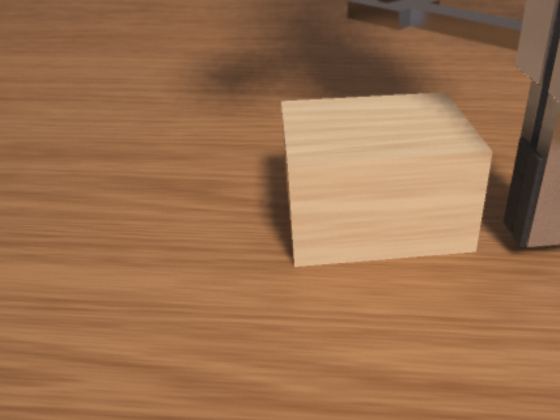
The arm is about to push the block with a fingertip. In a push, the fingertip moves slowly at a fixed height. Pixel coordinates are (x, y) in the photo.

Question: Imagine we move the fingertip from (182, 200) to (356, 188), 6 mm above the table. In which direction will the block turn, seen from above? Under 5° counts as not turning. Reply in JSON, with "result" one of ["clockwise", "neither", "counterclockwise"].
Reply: {"result": "clockwise"}

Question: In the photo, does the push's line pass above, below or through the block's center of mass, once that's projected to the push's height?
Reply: Above it

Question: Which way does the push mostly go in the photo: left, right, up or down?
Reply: right
